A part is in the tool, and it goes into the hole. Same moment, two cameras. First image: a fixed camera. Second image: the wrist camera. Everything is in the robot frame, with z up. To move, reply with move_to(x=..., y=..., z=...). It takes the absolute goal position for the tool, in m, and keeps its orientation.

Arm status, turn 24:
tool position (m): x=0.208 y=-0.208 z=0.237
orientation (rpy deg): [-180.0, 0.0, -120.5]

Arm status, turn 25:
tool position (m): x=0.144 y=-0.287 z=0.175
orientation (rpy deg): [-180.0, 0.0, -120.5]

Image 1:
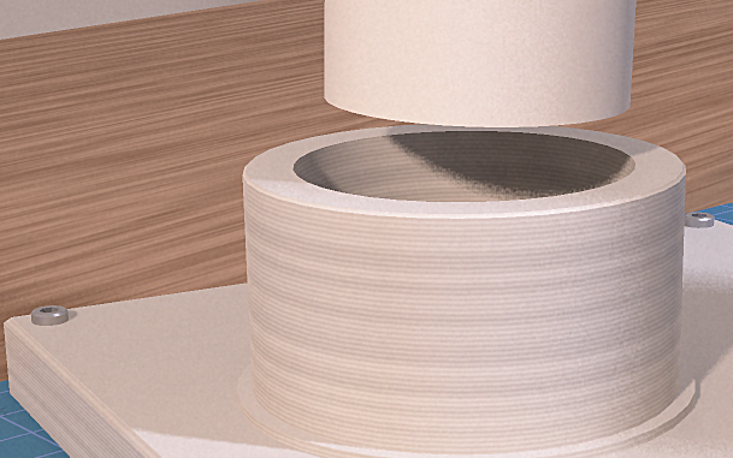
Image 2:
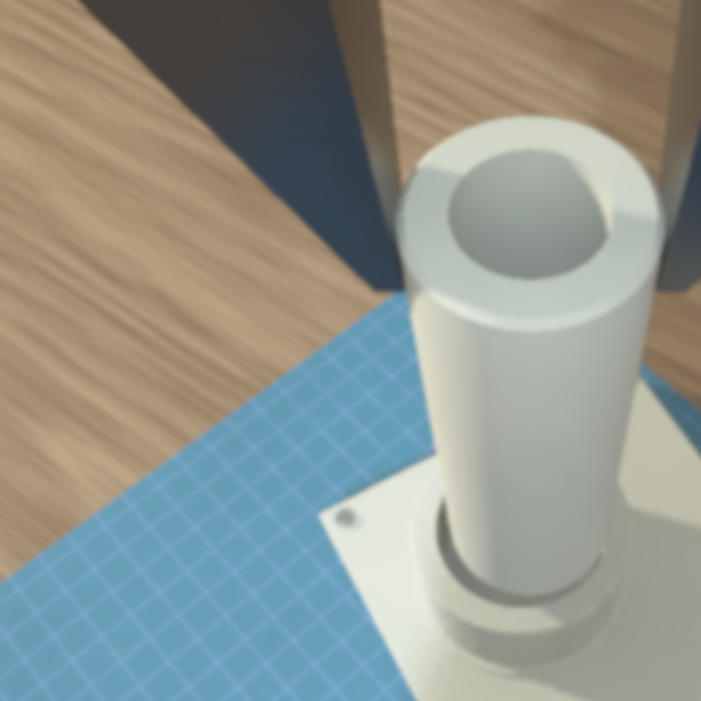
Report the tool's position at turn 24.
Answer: x=0.208 y=-0.208 z=0.237
